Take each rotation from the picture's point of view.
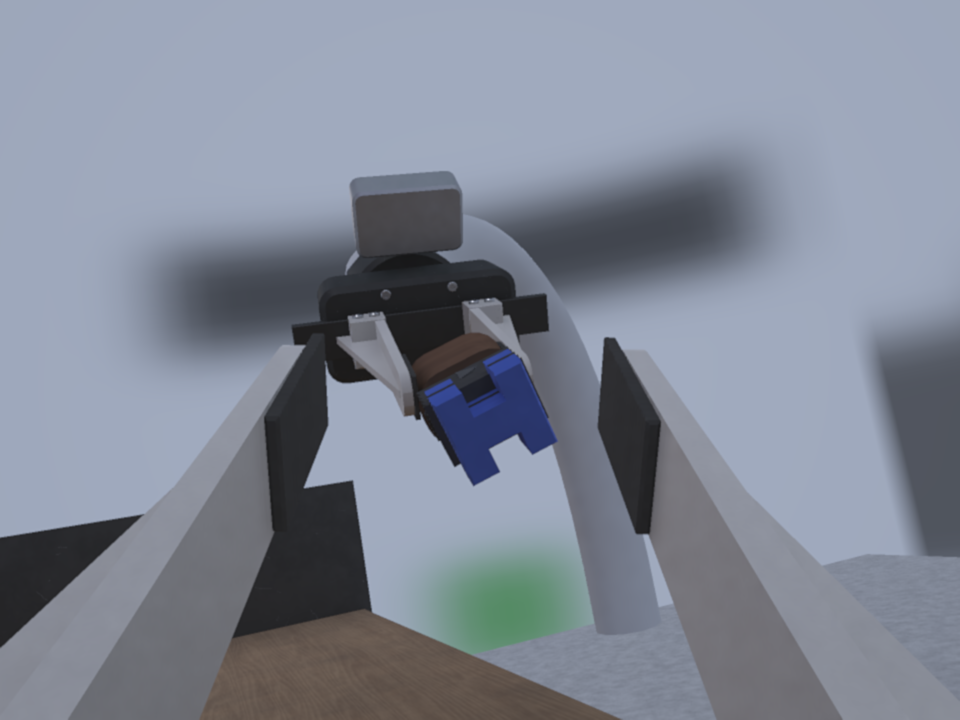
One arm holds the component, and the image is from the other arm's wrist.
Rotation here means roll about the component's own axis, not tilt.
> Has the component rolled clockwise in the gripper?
no
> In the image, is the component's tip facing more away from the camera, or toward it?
toward
